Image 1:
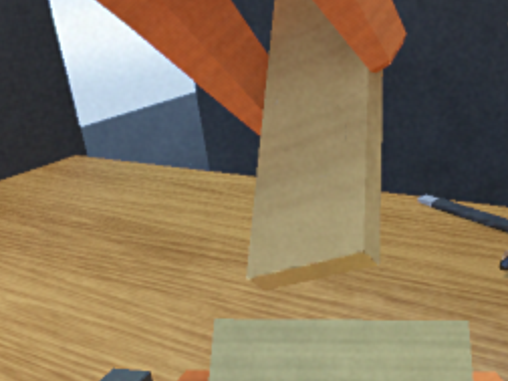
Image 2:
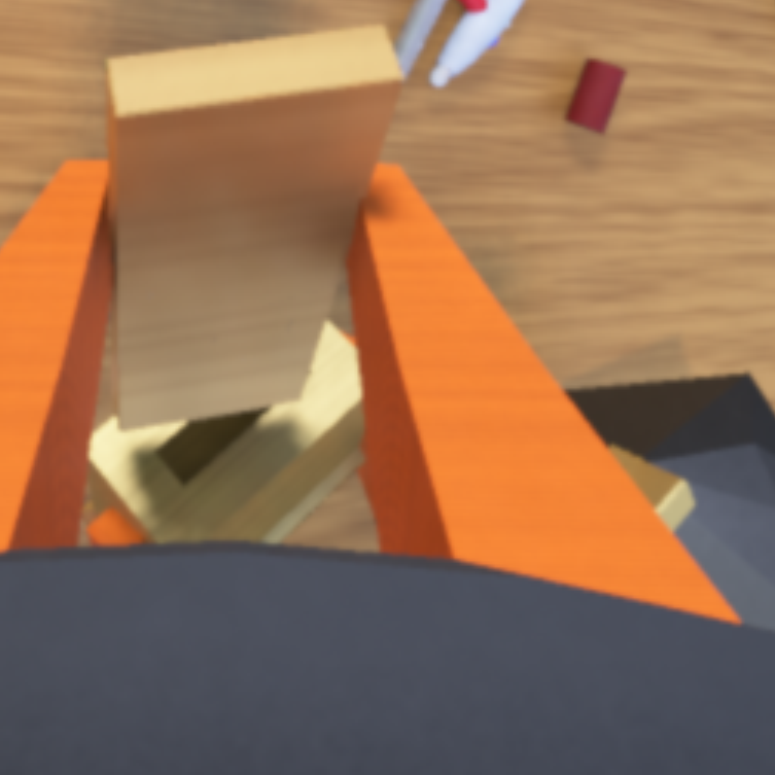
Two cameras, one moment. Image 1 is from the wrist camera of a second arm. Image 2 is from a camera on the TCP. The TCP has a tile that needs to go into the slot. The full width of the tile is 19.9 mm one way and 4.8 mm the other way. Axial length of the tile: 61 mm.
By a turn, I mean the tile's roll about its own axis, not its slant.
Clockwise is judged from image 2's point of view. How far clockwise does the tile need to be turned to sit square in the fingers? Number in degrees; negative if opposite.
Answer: 12
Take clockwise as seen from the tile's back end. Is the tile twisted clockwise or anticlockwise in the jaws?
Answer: anticlockwise
